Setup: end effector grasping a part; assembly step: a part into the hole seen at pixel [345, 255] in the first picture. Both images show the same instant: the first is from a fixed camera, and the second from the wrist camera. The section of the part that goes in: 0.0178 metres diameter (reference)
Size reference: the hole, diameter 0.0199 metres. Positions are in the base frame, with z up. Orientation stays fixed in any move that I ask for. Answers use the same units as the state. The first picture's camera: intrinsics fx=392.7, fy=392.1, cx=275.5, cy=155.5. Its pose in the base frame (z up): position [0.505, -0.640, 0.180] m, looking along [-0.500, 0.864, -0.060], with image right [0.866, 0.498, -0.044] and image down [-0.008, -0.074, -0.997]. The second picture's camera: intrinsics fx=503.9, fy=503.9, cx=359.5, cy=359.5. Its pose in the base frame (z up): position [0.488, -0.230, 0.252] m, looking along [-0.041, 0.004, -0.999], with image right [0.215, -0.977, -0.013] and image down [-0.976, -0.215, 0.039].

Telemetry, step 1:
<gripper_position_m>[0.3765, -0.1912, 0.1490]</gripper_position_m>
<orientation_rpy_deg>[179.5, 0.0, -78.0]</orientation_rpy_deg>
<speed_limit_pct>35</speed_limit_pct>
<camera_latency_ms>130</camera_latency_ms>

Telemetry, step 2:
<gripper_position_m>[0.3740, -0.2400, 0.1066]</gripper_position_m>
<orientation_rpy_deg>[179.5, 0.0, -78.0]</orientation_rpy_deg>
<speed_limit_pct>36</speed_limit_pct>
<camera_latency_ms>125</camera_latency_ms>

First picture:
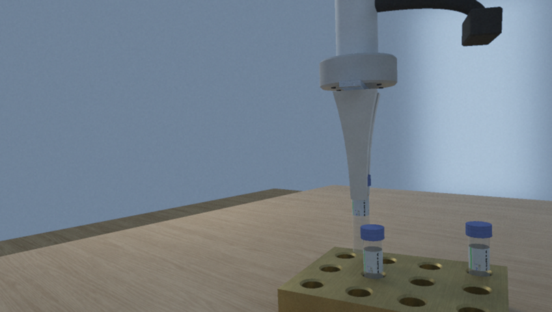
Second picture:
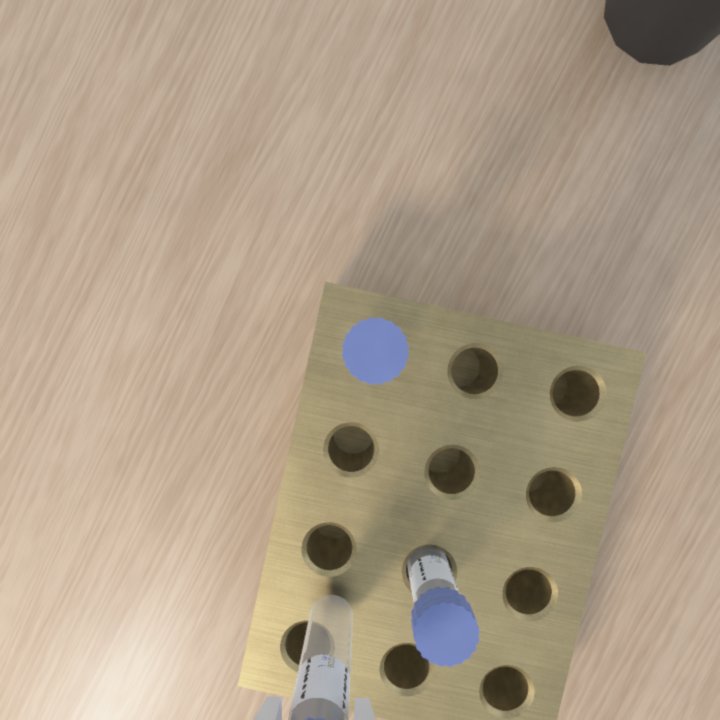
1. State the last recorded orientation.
[179.5, 0.0, -78.0]
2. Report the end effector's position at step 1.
[0.3765, -0.1912, 0.1490]
